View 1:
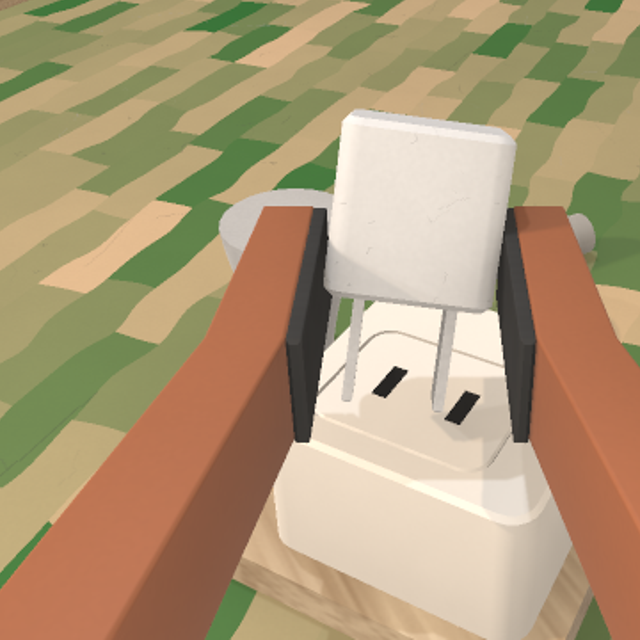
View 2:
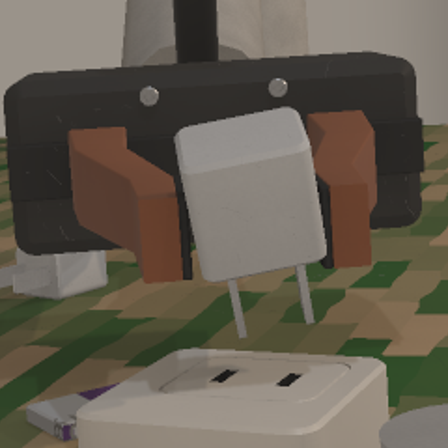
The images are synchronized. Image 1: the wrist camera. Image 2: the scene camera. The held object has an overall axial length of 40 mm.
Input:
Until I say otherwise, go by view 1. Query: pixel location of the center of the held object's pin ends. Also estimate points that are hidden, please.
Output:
(392, 399)

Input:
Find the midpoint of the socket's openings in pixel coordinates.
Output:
(425, 394)

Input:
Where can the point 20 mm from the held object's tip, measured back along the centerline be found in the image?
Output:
(410, 262)

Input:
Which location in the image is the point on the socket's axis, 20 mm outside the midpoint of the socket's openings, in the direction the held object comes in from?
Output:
(425, 287)

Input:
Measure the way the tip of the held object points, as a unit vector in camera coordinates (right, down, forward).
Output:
[-0.13, 0.98, 0.17]

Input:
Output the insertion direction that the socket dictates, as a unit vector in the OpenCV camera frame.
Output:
[0.00, 0.87, 0.50]

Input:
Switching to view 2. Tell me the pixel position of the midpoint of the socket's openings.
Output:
(256, 377)

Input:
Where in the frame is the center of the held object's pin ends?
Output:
(274, 322)

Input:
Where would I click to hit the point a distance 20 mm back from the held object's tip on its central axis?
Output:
(257, 231)

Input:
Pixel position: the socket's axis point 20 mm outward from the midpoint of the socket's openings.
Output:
(249, 269)

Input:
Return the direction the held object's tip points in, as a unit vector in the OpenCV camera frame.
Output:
[0.15, 0.87, 0.47]

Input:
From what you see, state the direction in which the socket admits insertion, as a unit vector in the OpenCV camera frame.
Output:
[0.06, 0.99, 0.13]

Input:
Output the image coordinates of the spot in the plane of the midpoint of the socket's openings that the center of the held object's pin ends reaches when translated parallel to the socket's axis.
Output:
(277, 361)

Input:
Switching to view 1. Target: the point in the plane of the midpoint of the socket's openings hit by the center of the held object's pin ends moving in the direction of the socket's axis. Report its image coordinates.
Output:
(393, 438)

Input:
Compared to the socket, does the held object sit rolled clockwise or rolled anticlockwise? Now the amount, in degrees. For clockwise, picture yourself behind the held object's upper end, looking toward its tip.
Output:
28 degrees anticlockwise

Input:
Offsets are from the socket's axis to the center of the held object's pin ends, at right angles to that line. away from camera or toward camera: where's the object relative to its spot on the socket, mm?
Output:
toward camera, 9.6 mm

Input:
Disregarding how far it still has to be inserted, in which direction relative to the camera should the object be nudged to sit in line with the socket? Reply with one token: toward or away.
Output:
away

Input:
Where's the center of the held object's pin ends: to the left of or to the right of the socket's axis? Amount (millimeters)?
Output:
5.0 mm left

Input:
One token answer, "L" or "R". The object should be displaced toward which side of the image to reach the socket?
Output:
R

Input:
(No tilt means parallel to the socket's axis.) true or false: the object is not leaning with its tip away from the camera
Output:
true

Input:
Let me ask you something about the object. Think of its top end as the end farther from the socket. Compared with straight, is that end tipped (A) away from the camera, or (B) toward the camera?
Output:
A

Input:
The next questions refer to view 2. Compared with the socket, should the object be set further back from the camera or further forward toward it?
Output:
Further forward

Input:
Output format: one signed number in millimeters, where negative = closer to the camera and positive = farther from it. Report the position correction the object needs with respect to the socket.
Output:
-10.0

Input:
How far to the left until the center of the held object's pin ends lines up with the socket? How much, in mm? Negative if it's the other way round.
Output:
+4.0

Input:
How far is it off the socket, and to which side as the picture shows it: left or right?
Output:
4.0 mm to the right
